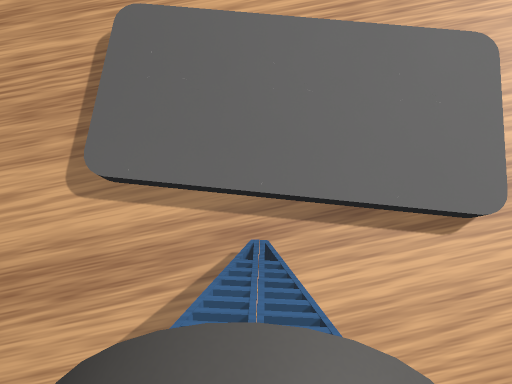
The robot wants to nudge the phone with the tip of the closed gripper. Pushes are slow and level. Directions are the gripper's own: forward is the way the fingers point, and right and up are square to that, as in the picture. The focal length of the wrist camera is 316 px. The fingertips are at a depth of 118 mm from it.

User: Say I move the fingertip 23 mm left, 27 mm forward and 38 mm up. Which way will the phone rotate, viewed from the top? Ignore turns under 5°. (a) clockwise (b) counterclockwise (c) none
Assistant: a
